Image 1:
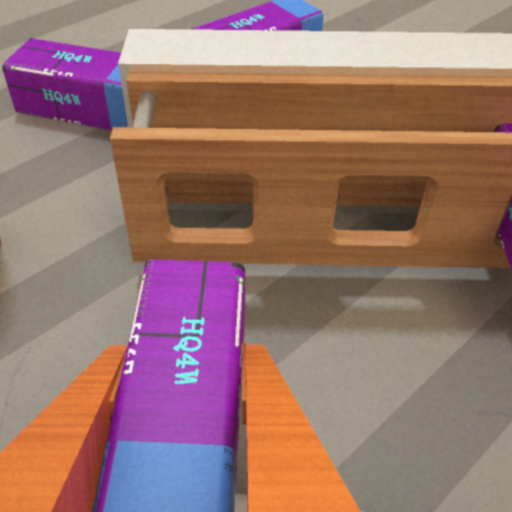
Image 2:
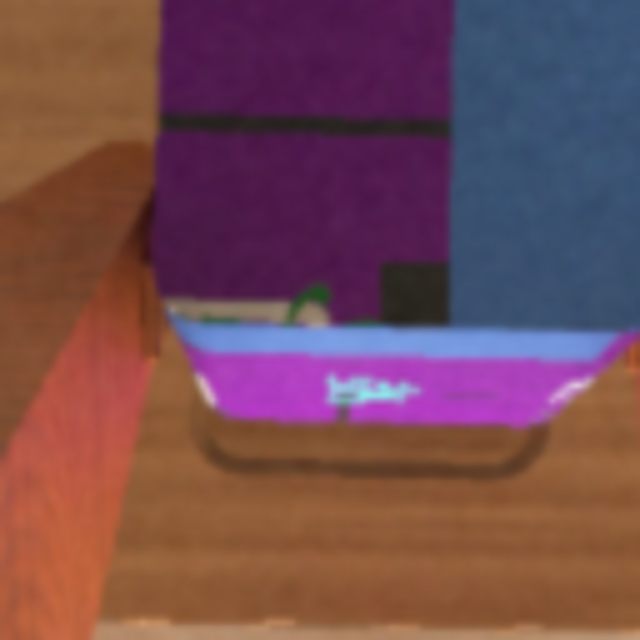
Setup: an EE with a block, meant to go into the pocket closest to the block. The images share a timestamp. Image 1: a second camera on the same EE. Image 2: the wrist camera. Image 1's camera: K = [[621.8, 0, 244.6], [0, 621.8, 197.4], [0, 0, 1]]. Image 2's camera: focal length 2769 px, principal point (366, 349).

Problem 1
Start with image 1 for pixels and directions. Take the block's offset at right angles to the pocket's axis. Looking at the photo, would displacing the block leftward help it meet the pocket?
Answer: No
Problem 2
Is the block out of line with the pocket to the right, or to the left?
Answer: left
